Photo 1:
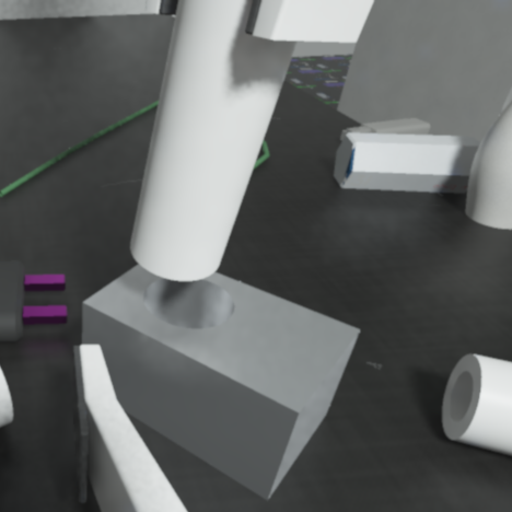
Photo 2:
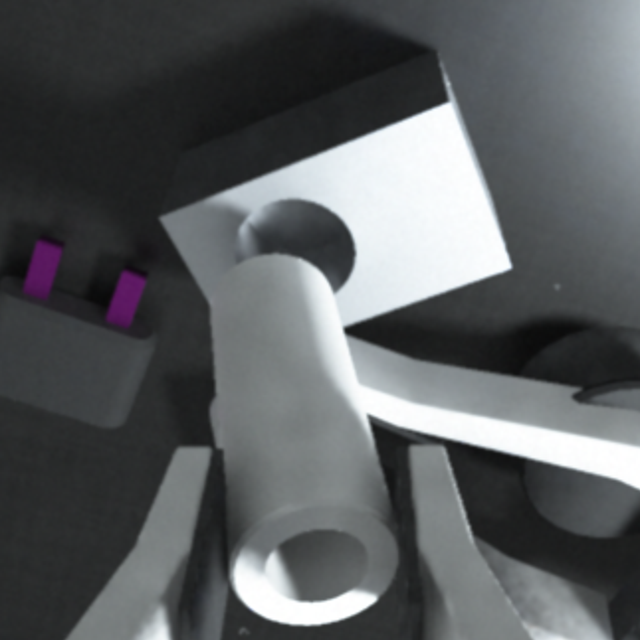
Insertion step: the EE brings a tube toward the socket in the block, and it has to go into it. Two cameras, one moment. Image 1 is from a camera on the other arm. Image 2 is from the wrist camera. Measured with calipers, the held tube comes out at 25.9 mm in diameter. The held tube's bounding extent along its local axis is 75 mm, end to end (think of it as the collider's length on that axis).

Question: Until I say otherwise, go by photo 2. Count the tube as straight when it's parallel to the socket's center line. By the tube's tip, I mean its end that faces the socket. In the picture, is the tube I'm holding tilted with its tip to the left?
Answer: Yes
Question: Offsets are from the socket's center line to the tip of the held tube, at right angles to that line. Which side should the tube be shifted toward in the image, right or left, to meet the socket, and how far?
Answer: Right, 3.8 mm
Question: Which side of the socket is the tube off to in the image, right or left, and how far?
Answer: Left, 3.8 mm
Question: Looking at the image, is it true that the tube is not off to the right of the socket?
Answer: Yes
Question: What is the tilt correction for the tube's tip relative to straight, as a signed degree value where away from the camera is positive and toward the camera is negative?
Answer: -2°
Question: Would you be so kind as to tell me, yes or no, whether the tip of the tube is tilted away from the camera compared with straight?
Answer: Yes
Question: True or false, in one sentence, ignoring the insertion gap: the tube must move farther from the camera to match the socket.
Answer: False, it must not move farther from the camera.
